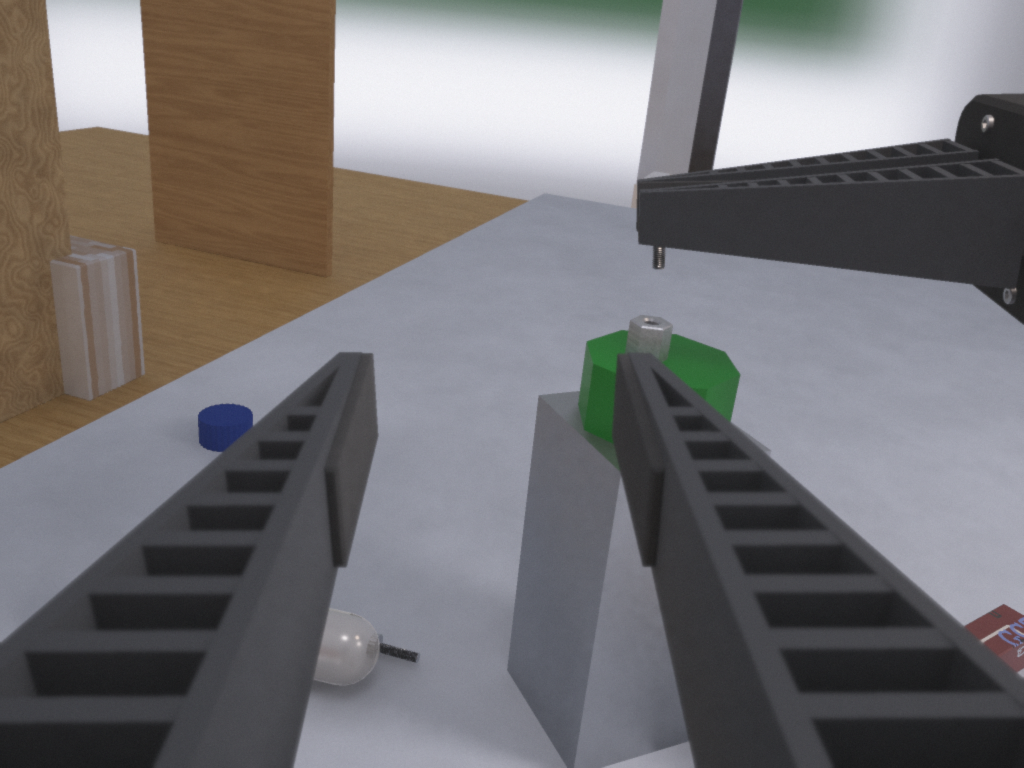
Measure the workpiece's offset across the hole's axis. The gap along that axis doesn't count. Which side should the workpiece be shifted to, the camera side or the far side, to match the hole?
The camera side, 2.9 mm.
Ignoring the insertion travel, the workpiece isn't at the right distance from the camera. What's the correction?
Bring it closer to the camera.
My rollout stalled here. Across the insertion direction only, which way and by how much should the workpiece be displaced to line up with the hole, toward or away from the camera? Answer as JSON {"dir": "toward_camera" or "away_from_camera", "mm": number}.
{"dir": "toward_camera", "mm": 2.9}
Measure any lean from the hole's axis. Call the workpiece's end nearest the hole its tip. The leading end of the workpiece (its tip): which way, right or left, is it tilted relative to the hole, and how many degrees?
Right, 7°
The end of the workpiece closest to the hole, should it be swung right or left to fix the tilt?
It should be swung left.
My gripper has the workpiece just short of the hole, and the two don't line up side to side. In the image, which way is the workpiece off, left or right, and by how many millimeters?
Left, 0.6 mm
